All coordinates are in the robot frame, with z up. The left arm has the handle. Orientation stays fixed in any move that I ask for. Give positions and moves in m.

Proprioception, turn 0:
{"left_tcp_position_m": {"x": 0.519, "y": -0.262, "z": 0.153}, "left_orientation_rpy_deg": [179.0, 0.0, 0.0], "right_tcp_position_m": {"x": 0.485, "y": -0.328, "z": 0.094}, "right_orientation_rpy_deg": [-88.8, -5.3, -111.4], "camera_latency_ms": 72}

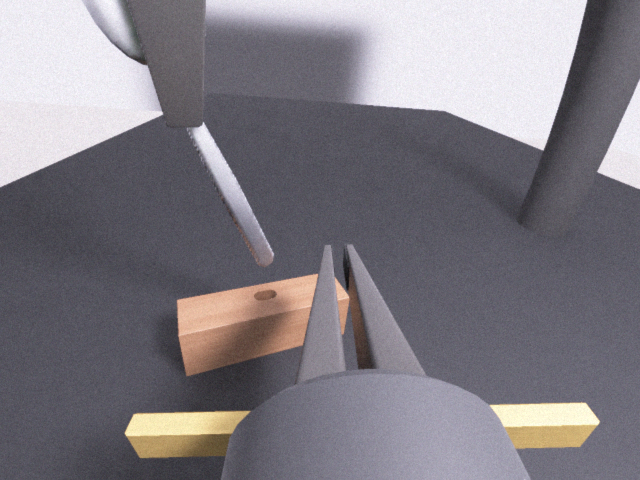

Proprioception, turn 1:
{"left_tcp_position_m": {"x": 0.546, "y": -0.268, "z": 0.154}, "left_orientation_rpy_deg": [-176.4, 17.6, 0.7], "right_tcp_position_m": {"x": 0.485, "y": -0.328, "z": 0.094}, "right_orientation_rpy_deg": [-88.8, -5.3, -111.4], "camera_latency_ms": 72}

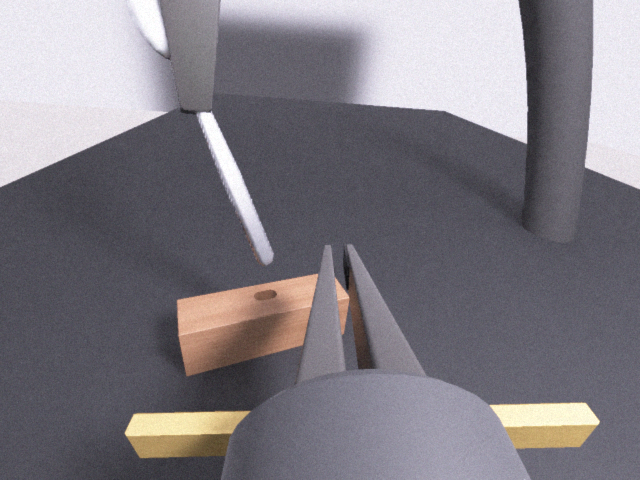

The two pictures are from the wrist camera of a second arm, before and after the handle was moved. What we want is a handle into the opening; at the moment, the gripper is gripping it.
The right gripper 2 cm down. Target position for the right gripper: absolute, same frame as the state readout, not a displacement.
{"x": 0.485, "y": -0.328, "z": 0.074}
